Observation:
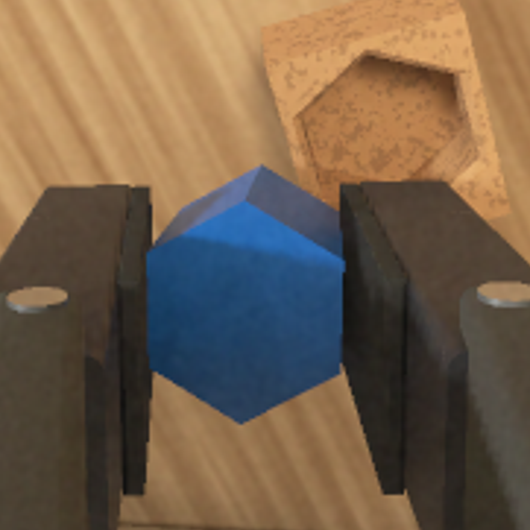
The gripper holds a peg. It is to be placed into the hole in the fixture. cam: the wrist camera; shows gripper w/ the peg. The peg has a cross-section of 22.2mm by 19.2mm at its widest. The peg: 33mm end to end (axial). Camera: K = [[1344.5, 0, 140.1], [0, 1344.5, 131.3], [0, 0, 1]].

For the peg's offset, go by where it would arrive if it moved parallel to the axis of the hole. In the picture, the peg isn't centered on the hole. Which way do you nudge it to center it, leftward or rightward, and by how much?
Rightward, 18.0 mm
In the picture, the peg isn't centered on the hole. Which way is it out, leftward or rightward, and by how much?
Leftward, 18.0 mm
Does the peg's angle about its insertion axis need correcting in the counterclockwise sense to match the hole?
Yes.
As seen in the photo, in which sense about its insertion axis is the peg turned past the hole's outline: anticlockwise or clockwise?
clockwise
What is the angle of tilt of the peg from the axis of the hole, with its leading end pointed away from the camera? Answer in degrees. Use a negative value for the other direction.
19
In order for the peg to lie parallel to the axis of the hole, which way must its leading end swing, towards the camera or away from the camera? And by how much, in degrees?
19° towards
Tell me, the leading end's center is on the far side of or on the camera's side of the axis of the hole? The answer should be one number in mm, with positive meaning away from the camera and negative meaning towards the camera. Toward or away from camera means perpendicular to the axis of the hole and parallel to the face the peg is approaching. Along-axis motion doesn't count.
9.7
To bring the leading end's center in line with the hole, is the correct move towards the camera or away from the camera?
towards
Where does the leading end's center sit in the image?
[259, 255]
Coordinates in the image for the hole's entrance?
[390, 141]
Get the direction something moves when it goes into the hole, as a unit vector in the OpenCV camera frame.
[0.04, -0.38, 0.92]
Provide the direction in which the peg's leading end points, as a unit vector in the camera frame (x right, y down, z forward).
[0.14, -0.08, 0.99]
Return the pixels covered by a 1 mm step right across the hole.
8.4
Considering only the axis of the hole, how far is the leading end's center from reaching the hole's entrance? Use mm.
4.5 mm
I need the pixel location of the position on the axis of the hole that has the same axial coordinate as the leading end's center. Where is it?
[395, 156]
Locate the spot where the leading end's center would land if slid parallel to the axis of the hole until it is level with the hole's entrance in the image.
[258, 238]
